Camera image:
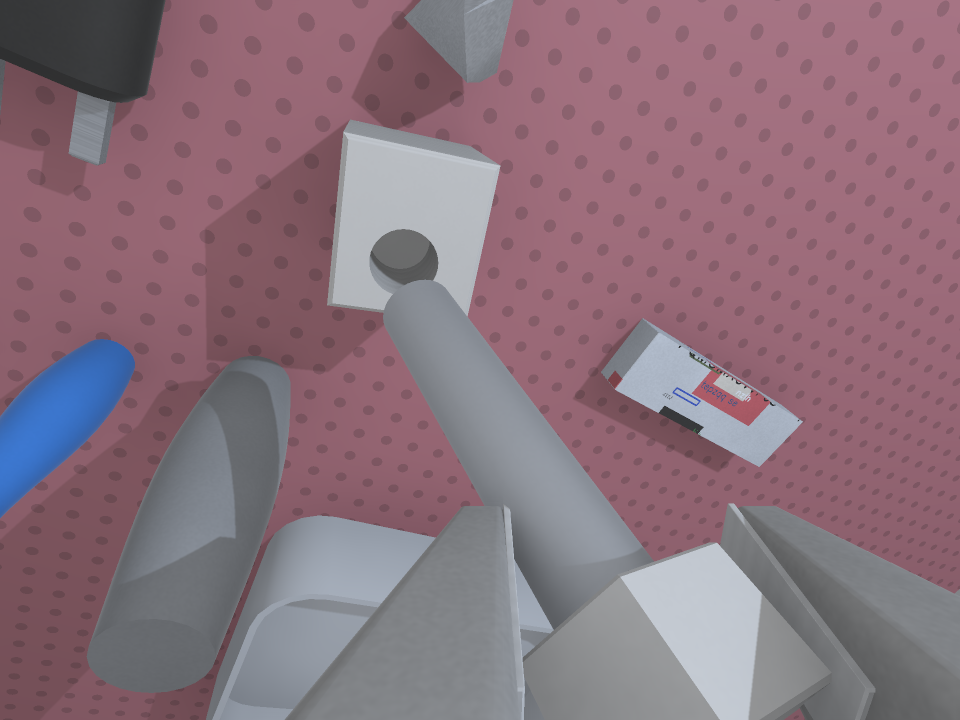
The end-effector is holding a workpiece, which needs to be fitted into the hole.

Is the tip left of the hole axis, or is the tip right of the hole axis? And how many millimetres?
1 mm right
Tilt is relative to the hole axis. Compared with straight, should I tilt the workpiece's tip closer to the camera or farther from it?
Farther from the camera.
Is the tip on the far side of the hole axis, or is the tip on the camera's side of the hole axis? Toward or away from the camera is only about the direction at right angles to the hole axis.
Far side
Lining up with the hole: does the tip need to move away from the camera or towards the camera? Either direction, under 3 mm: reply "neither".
neither
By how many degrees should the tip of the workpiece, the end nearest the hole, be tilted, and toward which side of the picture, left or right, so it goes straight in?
13.9° to the right
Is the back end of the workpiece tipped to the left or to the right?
right
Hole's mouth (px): x=404, y=263
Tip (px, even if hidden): x=414, y=306
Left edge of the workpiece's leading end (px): x=390, y=314
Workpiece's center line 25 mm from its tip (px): x=466, y=384
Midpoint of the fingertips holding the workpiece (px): x=615, y=532
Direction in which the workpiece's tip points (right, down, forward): [-0.43, -0.61, 0.67]
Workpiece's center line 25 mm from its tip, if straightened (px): x=425, y=364
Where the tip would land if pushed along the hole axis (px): x=407, y=271
